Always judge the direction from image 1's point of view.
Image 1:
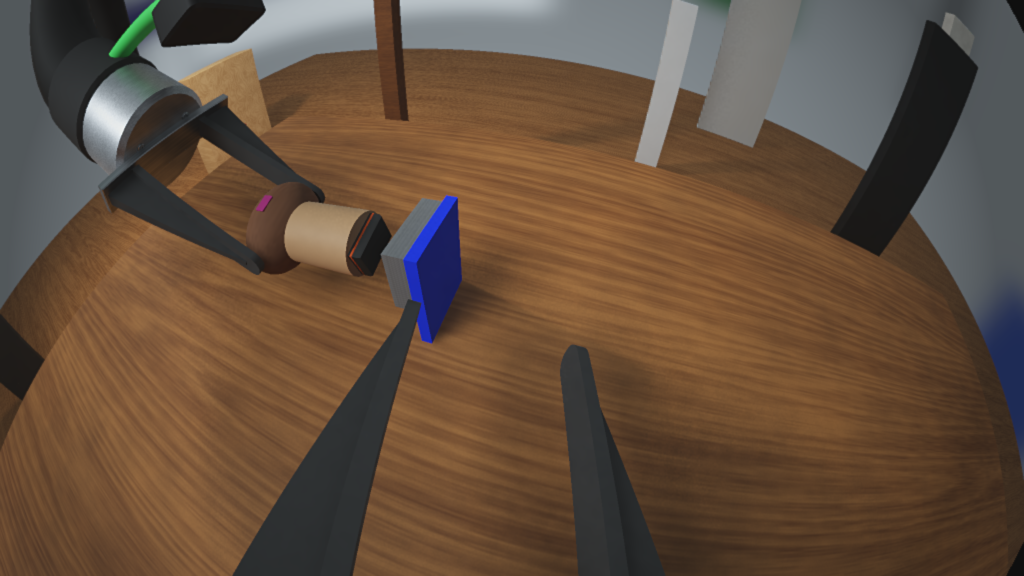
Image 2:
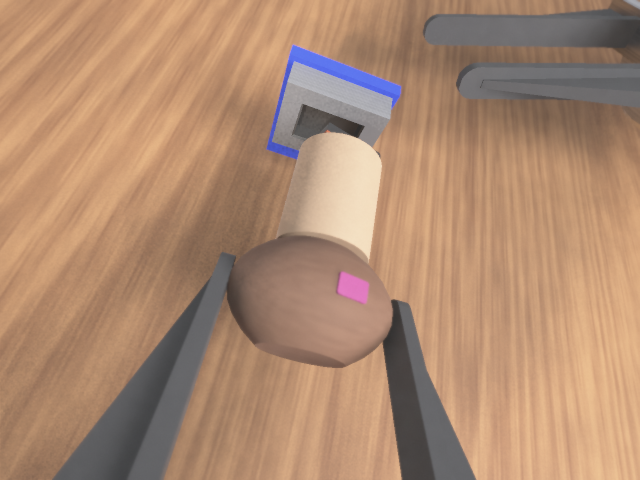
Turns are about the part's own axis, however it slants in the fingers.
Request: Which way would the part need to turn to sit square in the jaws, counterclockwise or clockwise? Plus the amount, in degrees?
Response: 16 deg clockwise
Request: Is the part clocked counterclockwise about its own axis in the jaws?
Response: Yes
